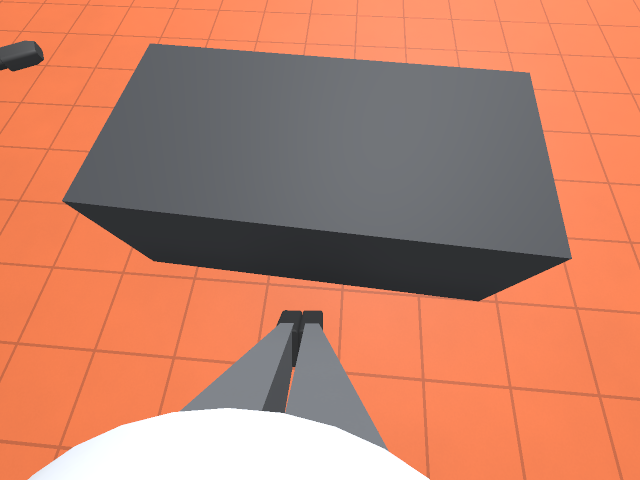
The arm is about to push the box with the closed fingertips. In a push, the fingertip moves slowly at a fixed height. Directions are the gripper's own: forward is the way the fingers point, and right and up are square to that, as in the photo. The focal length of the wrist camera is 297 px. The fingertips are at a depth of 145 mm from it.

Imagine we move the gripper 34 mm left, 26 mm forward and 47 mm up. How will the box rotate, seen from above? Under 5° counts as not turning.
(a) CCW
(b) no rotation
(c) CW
c
